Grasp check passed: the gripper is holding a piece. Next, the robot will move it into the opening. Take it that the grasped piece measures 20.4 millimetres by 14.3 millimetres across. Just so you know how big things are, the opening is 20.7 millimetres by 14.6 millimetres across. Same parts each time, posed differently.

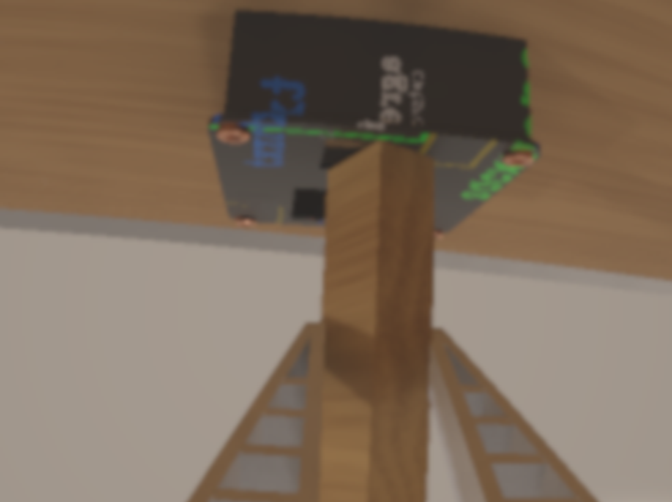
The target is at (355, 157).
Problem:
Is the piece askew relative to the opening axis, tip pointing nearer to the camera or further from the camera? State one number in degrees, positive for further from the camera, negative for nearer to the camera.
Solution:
6
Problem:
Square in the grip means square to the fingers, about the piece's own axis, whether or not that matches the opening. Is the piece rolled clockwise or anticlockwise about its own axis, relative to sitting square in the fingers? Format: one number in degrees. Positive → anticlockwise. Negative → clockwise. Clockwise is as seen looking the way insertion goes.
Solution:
-30
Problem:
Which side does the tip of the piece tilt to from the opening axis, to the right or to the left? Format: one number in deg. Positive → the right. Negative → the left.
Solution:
0
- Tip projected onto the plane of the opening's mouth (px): (380, 158)
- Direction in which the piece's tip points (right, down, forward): [0.06, -0.98, 0.21]

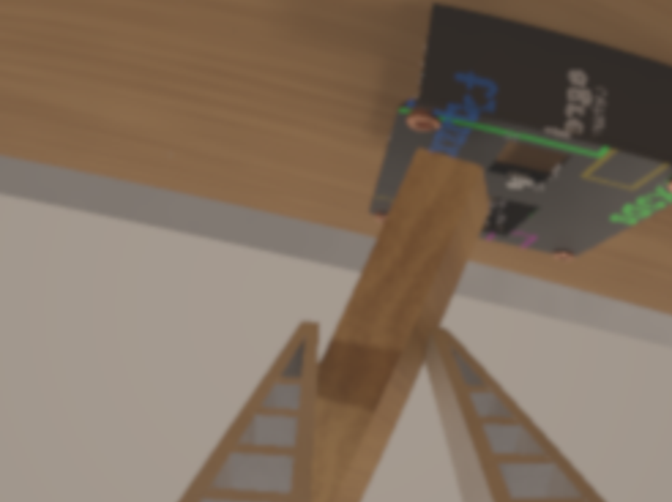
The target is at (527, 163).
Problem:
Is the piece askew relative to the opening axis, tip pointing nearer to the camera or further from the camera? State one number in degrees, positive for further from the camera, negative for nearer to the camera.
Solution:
5
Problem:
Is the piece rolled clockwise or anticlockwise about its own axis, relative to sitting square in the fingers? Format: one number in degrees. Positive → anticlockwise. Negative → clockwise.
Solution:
20
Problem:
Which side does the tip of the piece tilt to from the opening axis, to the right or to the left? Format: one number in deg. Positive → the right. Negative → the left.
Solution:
13
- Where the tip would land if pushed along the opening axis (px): (460, 147)
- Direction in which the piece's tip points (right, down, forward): [0.42, -0.89, 0.15]

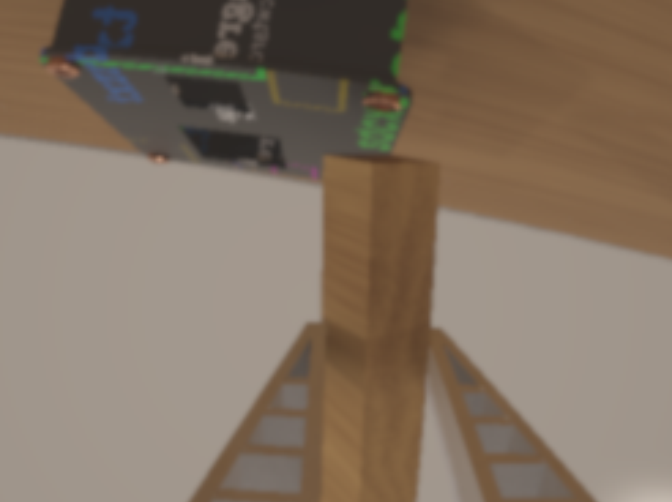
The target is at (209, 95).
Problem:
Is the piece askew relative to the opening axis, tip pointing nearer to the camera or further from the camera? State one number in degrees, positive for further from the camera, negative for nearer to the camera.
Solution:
-17
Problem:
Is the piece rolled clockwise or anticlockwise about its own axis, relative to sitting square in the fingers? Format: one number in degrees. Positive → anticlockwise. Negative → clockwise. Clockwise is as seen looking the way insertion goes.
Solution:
-25
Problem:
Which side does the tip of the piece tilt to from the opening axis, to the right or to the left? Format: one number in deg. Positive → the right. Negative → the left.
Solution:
-9
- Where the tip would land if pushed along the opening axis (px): (384, 118)
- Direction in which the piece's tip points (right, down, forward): [0.01, -0.96, -0.29]

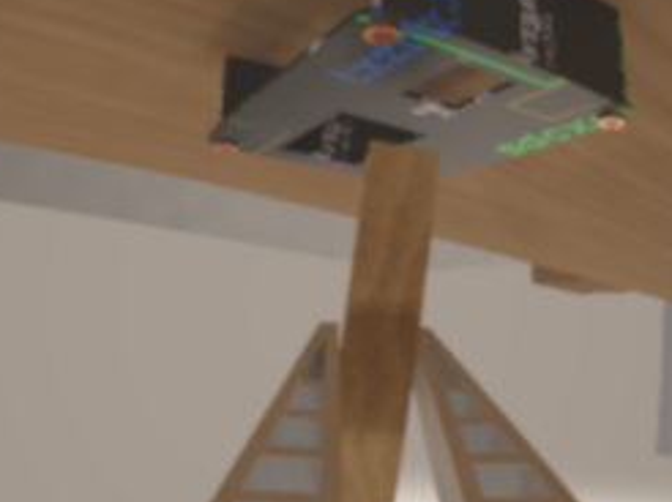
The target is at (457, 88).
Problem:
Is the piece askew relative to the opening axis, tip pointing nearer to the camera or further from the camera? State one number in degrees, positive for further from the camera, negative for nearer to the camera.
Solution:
3
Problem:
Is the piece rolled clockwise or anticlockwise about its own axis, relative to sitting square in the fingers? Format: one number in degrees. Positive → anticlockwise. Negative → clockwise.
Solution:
0
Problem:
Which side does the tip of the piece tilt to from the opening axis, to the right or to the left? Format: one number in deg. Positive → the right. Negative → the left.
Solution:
4
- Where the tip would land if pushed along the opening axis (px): (401, 108)
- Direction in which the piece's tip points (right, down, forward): [0.14, -0.98, 0.13]
